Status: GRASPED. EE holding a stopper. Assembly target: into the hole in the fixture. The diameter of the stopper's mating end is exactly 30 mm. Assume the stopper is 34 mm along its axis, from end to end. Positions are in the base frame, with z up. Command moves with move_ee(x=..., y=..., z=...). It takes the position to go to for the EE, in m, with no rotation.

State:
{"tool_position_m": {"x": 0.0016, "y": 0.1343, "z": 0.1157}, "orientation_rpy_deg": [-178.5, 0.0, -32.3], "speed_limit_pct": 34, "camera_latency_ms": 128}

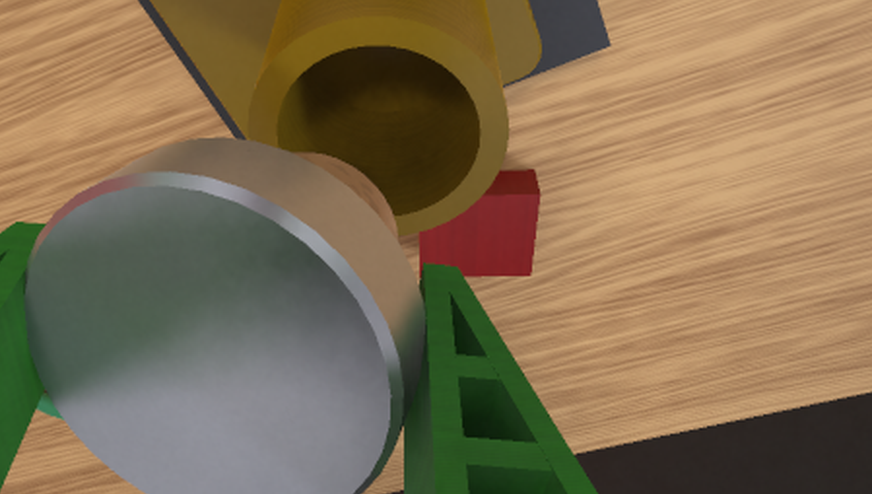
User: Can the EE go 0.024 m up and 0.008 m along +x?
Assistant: move_ee(x=0.0096, y=0.1343, z=0.1397)

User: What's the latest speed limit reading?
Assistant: 34%

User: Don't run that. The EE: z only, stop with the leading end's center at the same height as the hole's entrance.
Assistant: move_ee(x=0.0016, y=0.1343, z=0.0998)
